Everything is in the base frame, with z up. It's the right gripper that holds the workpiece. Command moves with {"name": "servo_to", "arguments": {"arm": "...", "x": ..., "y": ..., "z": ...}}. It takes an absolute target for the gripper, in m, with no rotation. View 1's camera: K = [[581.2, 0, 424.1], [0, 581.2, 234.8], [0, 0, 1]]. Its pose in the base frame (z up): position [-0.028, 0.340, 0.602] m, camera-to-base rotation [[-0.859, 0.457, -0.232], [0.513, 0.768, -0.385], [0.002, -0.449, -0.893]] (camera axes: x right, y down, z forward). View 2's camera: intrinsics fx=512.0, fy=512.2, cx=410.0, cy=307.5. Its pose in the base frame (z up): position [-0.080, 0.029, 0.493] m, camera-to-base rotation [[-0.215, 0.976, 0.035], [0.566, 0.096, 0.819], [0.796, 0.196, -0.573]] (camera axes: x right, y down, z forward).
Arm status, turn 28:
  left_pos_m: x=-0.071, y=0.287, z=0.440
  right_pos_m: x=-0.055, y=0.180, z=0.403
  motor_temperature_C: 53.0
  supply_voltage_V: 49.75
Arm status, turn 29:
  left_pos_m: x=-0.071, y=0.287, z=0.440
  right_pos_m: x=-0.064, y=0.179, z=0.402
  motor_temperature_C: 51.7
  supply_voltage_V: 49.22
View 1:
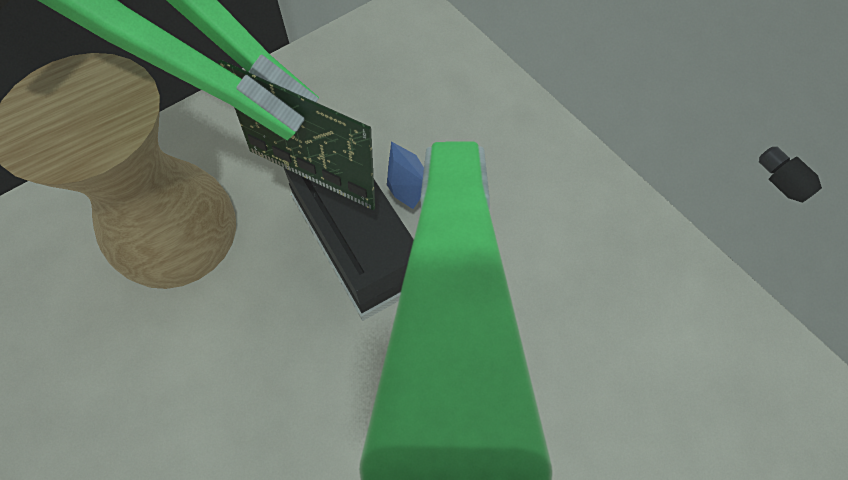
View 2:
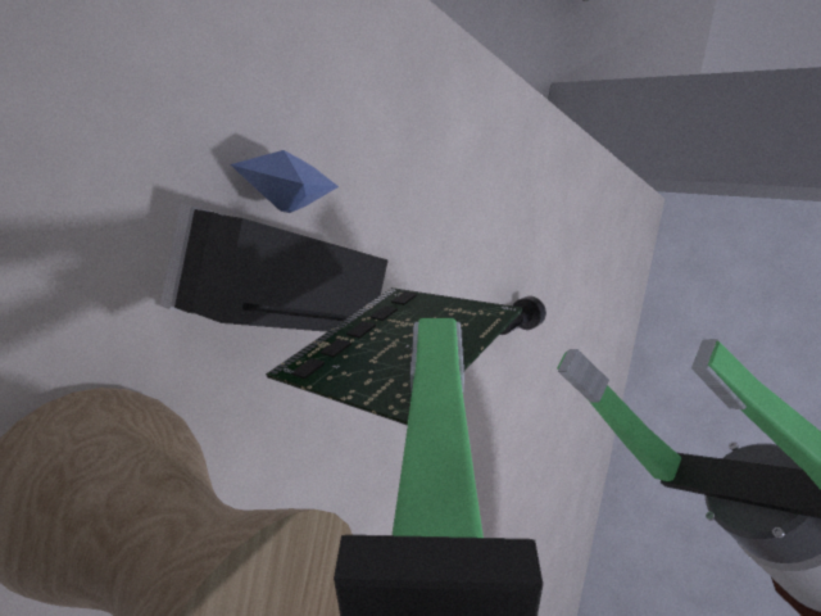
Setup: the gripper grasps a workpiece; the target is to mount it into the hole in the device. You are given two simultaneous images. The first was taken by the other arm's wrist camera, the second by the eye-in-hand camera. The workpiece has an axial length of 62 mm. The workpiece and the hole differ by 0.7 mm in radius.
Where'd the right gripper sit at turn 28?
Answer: x=-0.055, y=0.180, z=0.403
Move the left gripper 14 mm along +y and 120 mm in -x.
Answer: {"name": "servo_to", "arguments": {"arm": "left", "x": -0.191, "y": 0.301, "z": 0.440}}
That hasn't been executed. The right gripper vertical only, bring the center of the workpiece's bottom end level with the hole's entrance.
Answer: {"name": "servo_to", "arguments": {"arm": "right", "x": -0.064, "y": 0.179, "z": 0.377}}
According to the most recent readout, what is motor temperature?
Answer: 51.7 C
